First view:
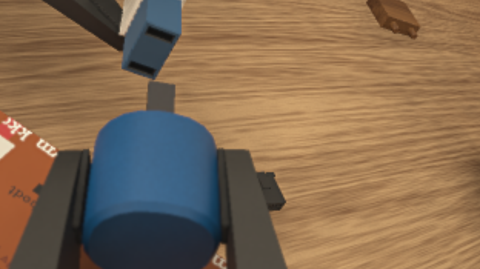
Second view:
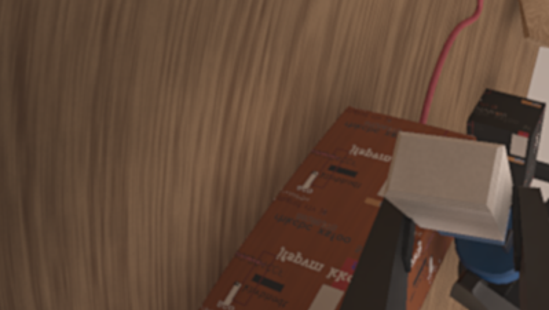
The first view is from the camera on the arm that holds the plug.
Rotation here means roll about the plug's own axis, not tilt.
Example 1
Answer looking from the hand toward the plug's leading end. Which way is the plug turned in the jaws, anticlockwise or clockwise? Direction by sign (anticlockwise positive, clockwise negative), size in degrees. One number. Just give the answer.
-12.0
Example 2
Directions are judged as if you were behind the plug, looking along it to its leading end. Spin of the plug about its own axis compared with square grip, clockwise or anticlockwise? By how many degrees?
12.0 degrees clockwise
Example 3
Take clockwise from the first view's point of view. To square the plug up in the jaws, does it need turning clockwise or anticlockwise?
anticlockwise
